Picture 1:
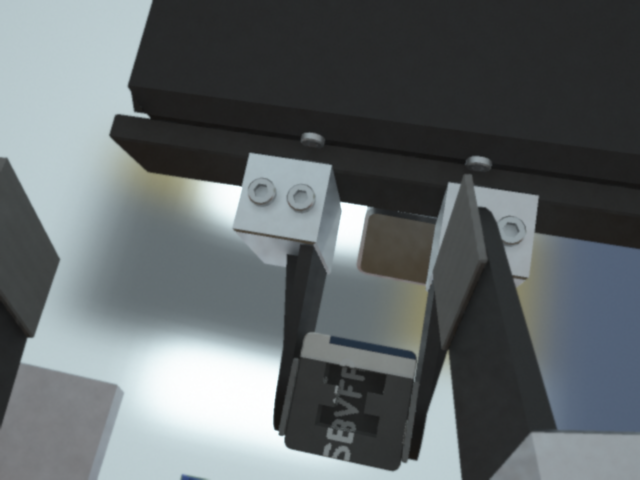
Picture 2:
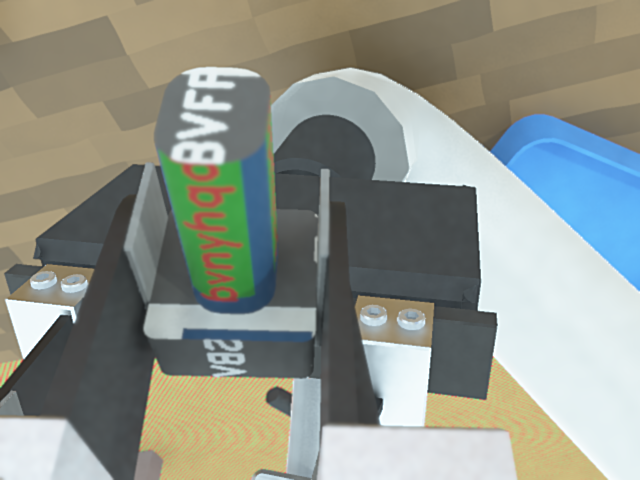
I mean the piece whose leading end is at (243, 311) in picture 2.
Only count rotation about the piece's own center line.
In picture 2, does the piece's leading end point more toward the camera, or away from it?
Away
